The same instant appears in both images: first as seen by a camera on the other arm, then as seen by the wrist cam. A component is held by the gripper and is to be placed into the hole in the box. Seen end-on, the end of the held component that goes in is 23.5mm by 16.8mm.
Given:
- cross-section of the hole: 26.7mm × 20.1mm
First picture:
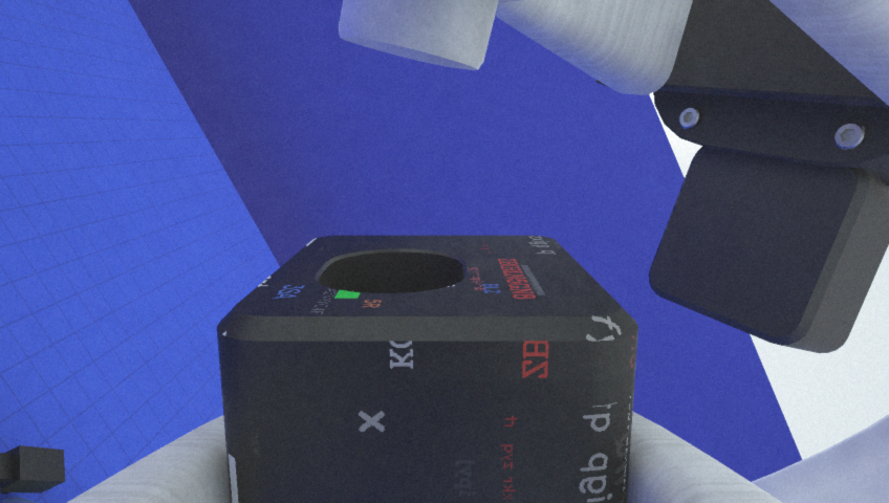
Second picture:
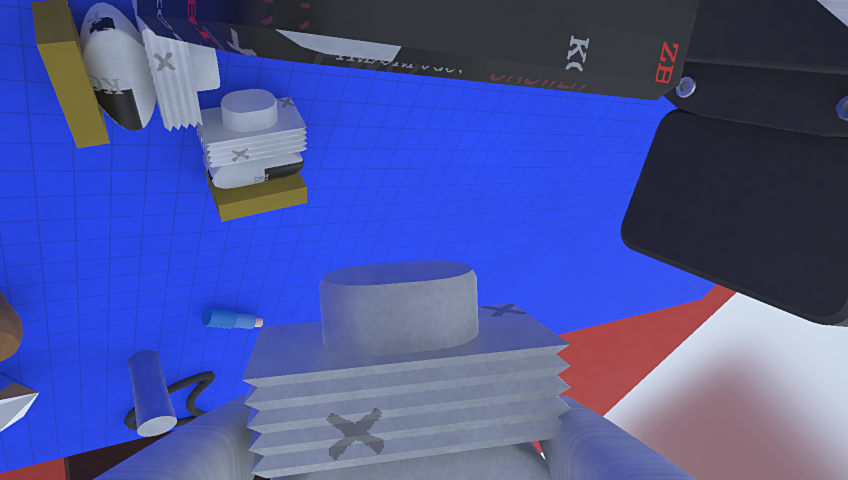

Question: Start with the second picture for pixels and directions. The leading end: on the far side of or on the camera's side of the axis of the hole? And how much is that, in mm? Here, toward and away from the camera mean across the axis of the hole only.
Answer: 0 mm

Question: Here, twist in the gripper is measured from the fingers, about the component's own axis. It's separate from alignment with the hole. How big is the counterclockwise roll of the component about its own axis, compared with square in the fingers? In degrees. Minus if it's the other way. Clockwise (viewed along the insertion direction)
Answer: -10

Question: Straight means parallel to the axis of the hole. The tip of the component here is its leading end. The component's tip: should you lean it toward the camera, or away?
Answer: toward

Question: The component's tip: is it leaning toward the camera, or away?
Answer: away

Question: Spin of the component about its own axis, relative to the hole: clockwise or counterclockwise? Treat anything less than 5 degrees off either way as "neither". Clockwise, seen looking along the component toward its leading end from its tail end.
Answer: counterclockwise

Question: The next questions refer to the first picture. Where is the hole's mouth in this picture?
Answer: (393, 267)

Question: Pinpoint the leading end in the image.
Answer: (407, 53)

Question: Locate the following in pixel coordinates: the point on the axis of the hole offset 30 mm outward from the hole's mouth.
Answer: (390, 50)

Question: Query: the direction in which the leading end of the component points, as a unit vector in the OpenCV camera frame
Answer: [-0.23, 0.94, 0.24]

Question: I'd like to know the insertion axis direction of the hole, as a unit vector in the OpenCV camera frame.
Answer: [0.00, 0.98, 0.20]

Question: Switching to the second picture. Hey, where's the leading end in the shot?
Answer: (398, 271)

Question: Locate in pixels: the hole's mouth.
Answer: (391, 64)

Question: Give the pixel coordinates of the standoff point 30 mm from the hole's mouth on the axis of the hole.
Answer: (370, 272)

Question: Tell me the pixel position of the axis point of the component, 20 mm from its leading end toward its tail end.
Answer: (405, 399)

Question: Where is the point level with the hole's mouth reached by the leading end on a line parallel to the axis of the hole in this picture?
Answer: (421, 68)

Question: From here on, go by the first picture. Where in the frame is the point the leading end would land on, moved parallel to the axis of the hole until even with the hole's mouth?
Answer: (409, 272)

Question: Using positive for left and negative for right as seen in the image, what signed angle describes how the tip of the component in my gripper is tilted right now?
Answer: 13°

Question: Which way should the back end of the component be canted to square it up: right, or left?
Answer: It should be canted left.
